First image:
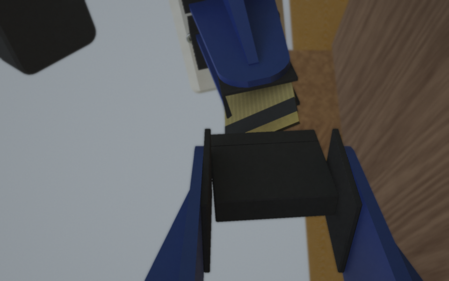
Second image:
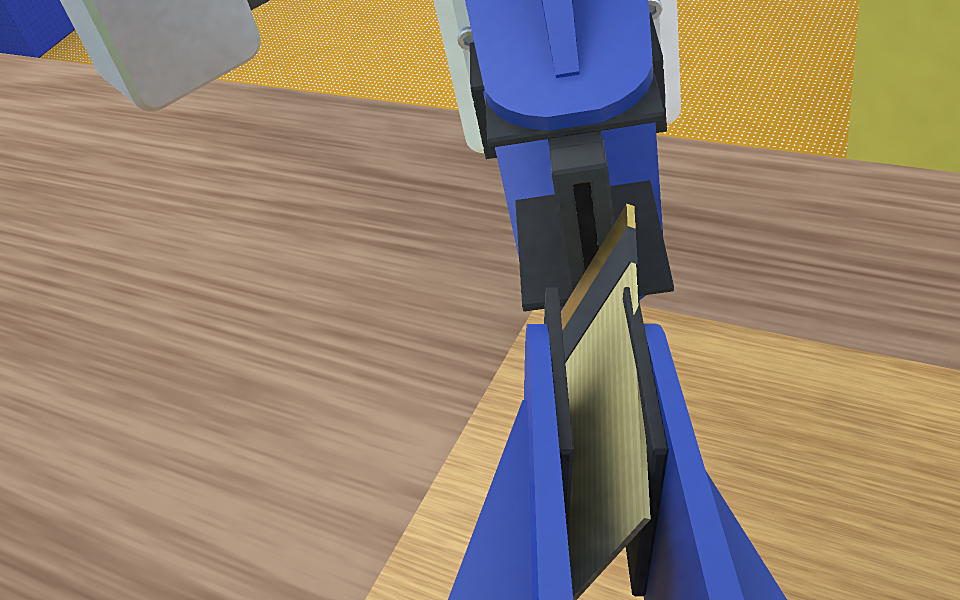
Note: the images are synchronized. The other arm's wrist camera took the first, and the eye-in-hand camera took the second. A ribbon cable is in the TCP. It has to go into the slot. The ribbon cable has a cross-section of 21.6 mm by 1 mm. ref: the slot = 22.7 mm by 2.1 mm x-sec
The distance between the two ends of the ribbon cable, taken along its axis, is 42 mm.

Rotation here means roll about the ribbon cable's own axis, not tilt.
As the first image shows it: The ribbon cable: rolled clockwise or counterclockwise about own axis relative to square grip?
Counterclockwise

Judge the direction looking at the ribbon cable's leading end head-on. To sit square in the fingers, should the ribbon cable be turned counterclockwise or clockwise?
Clockwise
